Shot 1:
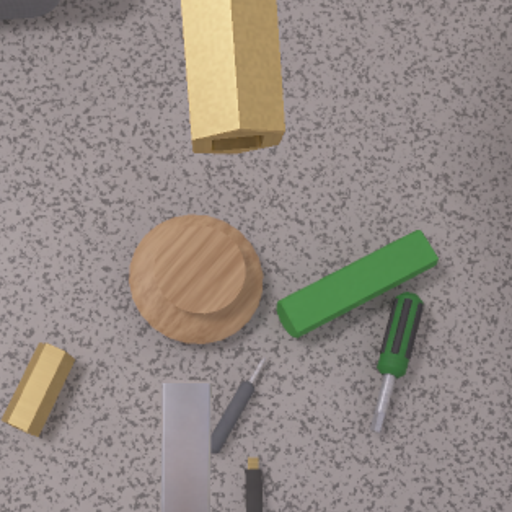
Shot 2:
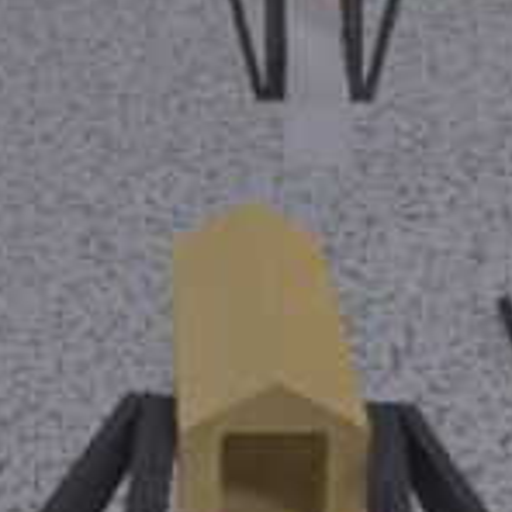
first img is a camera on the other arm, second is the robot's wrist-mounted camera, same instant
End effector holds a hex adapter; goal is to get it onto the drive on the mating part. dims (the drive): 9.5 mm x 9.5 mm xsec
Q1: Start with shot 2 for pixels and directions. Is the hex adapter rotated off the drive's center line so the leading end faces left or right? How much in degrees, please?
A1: left, 5°
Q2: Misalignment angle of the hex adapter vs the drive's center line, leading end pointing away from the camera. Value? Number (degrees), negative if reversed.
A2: 1
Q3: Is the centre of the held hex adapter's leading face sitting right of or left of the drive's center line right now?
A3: left
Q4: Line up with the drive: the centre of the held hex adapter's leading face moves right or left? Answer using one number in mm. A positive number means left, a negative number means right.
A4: -9.4
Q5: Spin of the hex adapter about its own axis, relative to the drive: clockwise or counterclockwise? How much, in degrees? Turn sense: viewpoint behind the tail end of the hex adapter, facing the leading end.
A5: clockwise, 2°
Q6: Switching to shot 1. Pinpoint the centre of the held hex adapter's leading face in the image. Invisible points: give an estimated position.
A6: (237, 143)
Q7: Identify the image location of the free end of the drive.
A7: (186, 381)
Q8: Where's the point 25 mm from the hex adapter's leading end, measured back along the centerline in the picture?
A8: (227, 10)
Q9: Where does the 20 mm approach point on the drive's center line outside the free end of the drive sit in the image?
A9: (187, 279)
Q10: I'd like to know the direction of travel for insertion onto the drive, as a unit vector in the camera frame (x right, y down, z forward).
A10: [-0.01, 1.00, 0.04]
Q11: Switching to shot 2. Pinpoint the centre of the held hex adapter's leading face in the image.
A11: (244, 278)
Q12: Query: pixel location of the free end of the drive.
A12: (317, 136)
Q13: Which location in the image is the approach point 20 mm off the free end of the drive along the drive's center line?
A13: (319, 191)
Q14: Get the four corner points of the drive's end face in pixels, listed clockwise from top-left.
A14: (284, 105), (350, 106), (349, 166), (284, 166)
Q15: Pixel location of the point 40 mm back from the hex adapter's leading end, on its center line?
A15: (270, 462)
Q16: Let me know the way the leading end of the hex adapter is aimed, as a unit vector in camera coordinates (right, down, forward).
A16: [-0.05, -0.33, 0.94]
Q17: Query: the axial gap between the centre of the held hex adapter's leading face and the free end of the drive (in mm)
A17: 46.2 mm
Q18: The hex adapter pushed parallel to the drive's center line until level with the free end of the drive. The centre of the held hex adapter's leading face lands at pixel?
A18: (253, 134)
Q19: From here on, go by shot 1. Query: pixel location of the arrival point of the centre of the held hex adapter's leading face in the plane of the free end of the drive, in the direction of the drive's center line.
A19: (234, 382)
